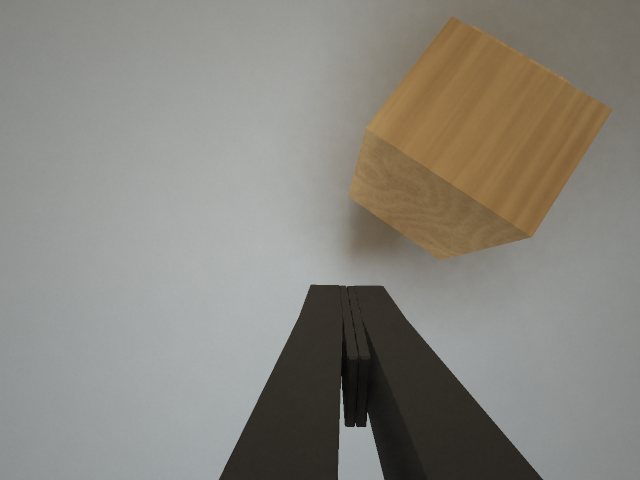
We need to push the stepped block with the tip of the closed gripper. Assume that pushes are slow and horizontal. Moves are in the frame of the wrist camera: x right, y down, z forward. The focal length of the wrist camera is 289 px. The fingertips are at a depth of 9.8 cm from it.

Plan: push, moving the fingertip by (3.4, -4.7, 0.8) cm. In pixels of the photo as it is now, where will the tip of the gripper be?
(436, 176)

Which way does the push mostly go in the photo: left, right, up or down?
up

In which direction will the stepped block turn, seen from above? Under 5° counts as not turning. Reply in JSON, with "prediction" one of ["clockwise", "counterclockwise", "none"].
{"prediction": "none"}
